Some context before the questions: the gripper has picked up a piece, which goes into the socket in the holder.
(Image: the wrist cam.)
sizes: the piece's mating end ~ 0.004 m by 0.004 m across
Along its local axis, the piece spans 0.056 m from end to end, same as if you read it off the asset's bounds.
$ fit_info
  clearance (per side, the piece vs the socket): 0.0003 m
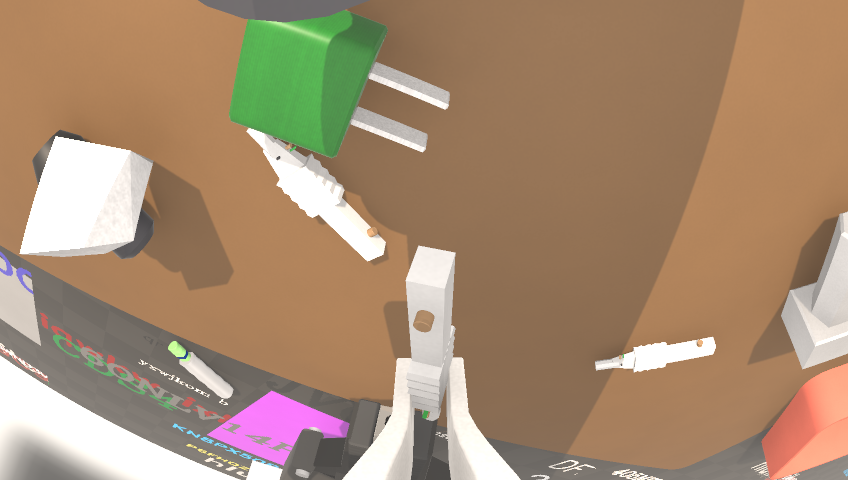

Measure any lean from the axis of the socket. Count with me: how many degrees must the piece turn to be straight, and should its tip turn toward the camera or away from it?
5 degrees, toward the camera.
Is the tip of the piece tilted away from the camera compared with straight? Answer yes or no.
yes
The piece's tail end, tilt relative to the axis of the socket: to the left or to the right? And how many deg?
Left, 8°
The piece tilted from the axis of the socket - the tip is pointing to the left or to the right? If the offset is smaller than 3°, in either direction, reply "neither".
Right
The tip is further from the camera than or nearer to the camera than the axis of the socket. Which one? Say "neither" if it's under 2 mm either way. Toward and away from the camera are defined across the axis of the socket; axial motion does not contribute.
Further
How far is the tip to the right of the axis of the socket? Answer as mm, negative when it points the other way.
+7.9
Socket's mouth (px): [394, 422]
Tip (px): [431, 413]
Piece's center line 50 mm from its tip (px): [431, 291]
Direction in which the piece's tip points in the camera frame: [0.01, 0.68, 0.73]
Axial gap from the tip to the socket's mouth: 5.2 mm
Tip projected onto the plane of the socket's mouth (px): [428, 421]
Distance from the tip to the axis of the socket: 8.6 mm
